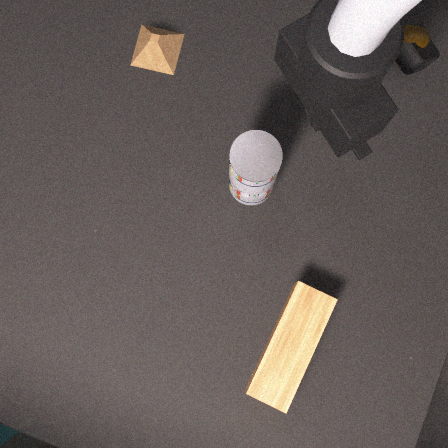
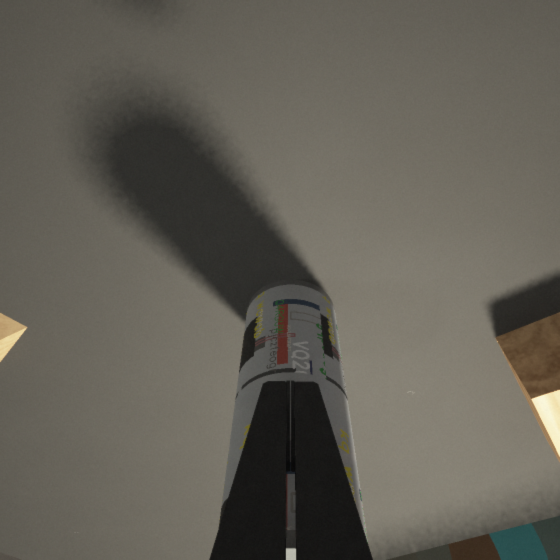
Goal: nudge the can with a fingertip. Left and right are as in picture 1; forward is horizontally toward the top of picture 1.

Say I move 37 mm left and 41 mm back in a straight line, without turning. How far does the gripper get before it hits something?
About 42 mm
